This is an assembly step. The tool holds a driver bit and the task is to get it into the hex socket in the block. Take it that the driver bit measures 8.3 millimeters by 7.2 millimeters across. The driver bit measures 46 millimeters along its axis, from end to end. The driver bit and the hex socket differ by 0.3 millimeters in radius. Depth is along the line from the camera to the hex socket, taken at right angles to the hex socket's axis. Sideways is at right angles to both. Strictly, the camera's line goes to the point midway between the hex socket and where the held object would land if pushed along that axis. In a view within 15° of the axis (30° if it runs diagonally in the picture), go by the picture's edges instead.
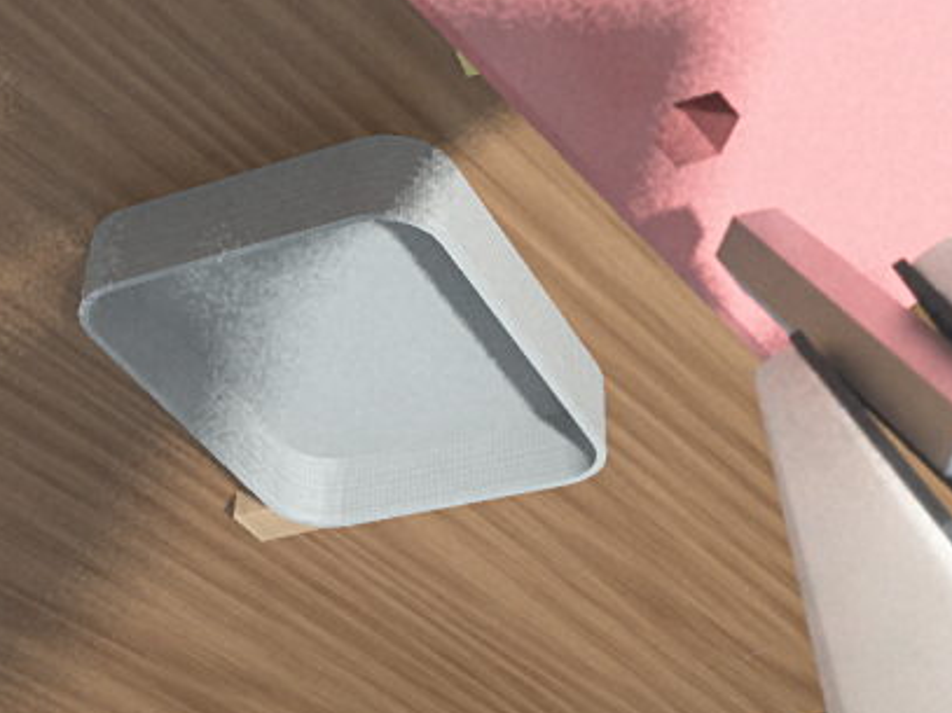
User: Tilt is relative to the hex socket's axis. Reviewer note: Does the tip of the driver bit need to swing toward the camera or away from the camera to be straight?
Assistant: The tip needs to swing 19° toward the camera.

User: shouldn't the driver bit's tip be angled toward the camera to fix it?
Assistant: yes

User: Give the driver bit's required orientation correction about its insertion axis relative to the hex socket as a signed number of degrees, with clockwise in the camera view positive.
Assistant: -4°

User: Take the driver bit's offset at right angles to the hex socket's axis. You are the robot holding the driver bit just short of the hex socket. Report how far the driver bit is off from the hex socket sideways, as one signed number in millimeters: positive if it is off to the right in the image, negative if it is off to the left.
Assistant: -3 mm

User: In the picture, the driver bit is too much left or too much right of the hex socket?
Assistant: Too much left

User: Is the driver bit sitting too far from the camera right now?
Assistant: Yes

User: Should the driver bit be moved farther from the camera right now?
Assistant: No
